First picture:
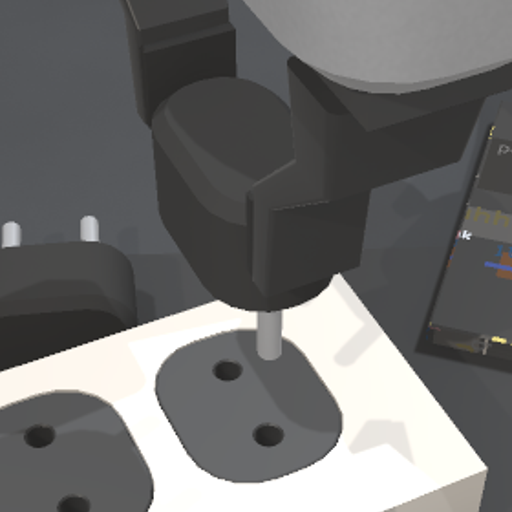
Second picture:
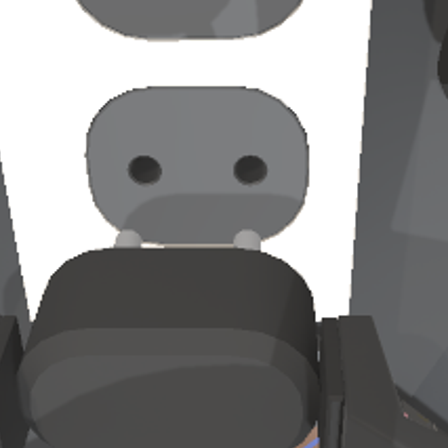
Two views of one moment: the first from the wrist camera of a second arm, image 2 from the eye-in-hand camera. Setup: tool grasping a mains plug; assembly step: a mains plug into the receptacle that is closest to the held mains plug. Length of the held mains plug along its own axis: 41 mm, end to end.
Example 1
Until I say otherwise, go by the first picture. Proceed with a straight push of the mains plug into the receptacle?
Yes. It's lined up and straight, so guide it straight in.

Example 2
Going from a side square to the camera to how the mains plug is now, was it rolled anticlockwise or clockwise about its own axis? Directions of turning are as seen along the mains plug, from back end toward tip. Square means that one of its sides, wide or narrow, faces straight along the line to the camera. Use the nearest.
Anticlockwise
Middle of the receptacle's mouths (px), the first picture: (247, 401)
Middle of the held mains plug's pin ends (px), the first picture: (247, 319)
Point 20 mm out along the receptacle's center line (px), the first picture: (246, 330)
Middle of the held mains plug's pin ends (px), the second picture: (188, 239)
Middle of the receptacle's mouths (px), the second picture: (197, 170)
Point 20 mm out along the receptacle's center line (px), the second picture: (190, 229)
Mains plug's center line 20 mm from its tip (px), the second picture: (178, 314)
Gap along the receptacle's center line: 22.9 mm
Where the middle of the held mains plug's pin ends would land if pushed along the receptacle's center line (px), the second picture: (196, 171)
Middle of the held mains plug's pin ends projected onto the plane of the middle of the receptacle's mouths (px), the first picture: (248, 401)
